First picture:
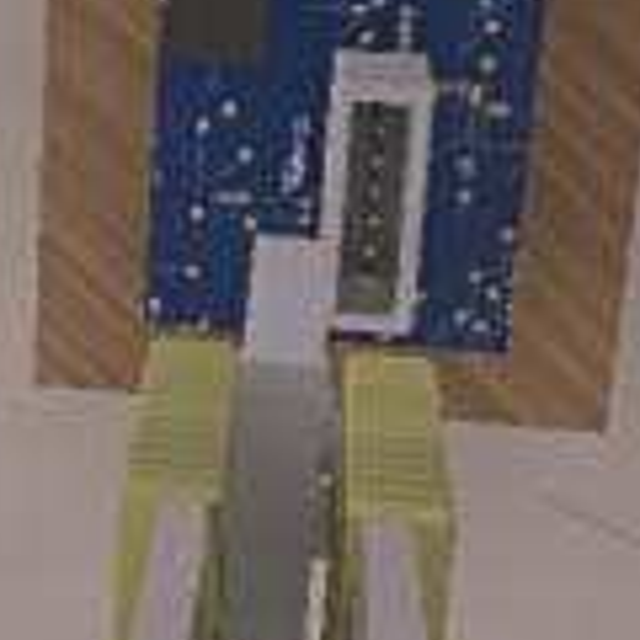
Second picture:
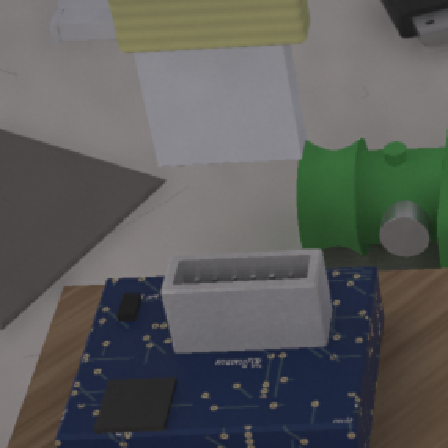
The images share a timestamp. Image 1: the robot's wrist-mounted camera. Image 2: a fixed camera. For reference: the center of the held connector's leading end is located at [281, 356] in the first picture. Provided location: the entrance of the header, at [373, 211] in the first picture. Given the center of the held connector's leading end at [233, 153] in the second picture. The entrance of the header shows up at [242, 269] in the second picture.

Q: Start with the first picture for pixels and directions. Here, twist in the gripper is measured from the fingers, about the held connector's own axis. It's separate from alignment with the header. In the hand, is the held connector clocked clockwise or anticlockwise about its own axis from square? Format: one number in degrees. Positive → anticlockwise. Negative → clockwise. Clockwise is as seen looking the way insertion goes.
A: 0

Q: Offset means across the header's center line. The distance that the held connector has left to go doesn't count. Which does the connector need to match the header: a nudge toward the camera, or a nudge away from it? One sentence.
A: It needs a nudge toward the camera.

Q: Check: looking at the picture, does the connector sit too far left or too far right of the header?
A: Too far left
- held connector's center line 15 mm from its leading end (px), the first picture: [276, 430]
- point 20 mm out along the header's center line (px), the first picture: [378, 282]
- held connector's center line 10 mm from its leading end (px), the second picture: [222, 96]
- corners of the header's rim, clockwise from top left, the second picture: [179, 260], [310, 254], [306, 278], [172, 284]
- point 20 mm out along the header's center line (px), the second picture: [222, 167]
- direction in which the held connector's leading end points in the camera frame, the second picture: [0.08, 0.86, 0.50]
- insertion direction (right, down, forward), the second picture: [0.08, 0.86, 0.50]
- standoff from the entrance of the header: 28 mm
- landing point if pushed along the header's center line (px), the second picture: [261, 301]
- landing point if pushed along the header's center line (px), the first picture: [287, 246]
